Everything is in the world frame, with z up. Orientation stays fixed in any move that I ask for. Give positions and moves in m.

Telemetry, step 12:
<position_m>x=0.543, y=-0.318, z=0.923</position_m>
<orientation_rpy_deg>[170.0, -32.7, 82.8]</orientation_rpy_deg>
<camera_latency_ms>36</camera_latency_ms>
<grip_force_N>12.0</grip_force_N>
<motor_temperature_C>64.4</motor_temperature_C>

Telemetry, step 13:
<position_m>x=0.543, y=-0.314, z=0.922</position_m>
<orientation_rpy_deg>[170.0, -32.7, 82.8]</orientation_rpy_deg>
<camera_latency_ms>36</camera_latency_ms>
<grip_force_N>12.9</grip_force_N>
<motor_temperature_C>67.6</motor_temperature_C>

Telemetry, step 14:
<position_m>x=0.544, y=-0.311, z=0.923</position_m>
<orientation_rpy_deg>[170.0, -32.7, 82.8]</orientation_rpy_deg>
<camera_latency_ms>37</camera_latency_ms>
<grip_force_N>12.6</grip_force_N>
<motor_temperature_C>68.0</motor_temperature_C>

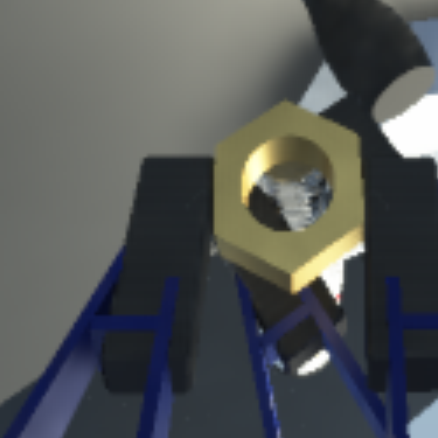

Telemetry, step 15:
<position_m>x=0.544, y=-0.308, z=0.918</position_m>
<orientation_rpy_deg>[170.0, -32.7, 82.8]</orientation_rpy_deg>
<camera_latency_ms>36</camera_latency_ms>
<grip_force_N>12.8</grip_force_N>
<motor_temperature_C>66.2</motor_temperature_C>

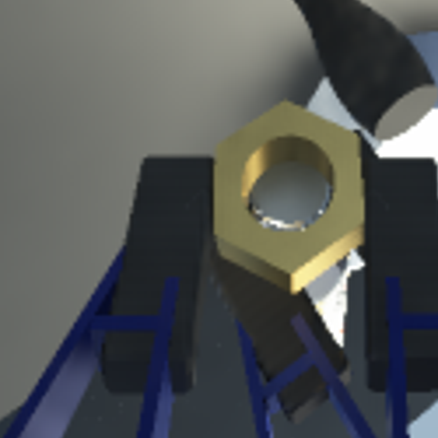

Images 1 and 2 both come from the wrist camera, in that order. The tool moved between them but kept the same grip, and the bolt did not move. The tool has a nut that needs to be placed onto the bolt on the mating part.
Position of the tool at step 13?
x=0.543, y=-0.314, z=0.922

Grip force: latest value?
12.8 N

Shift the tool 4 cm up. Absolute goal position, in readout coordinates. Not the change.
x=0.544, y=-0.308, z=0.958
